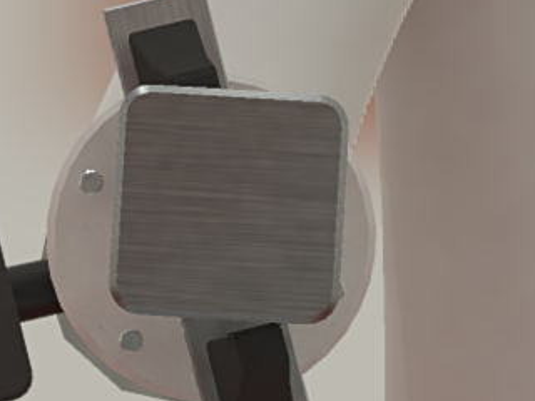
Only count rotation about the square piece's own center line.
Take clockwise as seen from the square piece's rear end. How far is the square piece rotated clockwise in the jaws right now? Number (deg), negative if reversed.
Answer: -18
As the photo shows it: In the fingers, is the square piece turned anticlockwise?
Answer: No
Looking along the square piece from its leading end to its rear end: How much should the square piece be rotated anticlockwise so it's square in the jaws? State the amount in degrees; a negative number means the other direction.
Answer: 18
